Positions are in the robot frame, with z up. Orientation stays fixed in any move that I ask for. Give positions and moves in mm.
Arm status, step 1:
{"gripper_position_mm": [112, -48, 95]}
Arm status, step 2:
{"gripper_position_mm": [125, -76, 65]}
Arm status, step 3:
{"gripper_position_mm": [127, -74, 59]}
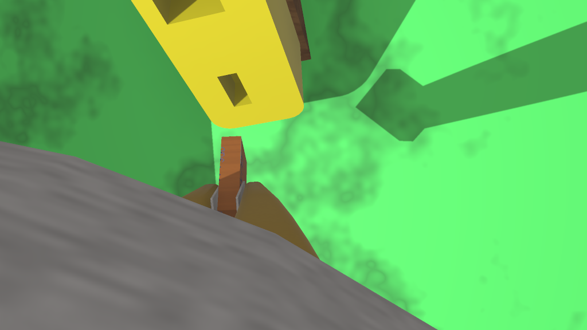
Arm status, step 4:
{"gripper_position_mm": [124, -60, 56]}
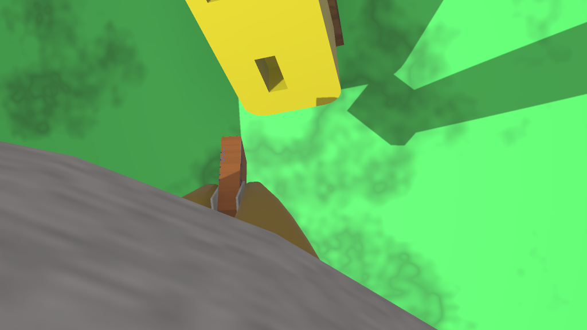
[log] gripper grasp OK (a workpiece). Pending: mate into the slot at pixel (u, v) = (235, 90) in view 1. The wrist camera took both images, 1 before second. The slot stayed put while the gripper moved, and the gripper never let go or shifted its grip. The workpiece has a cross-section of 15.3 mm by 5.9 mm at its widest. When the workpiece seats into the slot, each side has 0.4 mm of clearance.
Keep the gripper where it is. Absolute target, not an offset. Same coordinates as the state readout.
[124, -60, 56]
